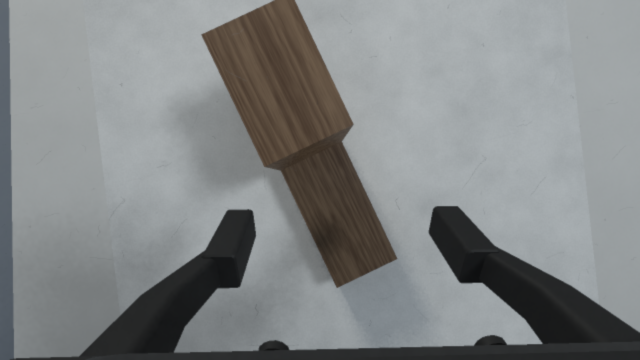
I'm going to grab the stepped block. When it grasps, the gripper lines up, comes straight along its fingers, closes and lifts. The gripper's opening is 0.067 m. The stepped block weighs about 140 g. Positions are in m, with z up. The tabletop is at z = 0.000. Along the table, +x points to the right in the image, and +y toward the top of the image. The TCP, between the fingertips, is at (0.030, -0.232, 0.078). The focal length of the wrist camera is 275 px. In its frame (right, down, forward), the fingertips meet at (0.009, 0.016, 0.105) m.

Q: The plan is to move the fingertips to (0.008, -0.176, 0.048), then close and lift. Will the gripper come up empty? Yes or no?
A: No
